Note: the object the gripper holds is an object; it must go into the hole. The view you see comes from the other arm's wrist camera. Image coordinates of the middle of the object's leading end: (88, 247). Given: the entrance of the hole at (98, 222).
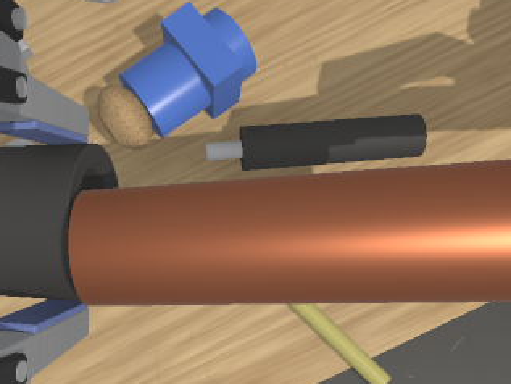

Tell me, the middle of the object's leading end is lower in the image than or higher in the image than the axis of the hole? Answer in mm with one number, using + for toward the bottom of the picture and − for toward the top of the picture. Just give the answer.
7

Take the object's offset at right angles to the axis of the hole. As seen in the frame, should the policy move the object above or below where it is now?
Above

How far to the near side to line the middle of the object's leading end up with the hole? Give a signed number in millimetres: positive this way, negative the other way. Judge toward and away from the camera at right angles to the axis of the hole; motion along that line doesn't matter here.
-15

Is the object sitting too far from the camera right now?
No

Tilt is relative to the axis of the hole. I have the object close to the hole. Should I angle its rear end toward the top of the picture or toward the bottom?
Bottom

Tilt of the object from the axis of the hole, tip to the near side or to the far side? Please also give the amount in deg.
2° to the near side
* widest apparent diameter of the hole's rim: 107 px
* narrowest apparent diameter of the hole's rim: 36 px
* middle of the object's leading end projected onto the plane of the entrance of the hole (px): (79, 247)
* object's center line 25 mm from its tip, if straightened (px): (177, 250)
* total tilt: 5°
